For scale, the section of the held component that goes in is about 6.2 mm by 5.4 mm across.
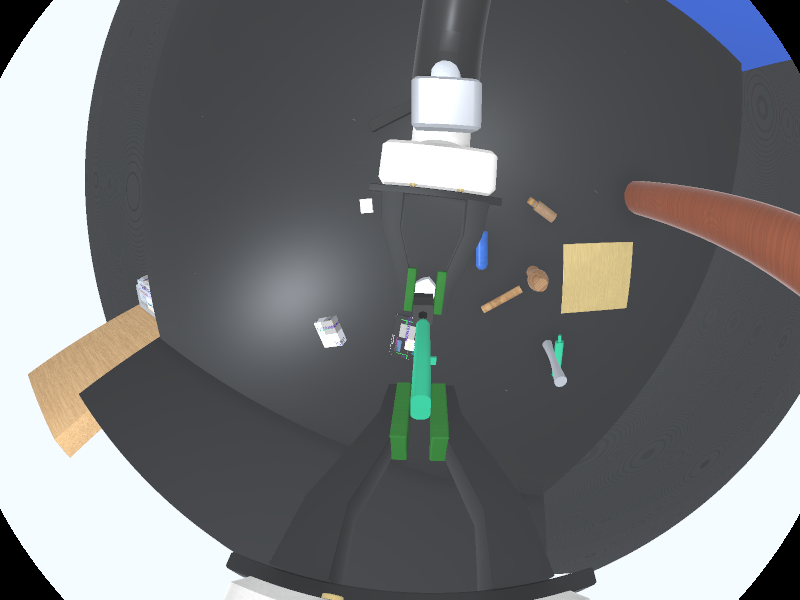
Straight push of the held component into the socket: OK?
Yes. It's lined up and straight, so push it straight in.
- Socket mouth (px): (423, 315)
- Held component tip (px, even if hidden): (423, 321)
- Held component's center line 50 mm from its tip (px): (421, 365)
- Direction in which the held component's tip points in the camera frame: [0.08, -0.37, 0.93]
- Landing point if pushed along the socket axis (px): (423, 315)
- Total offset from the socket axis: 0 mm
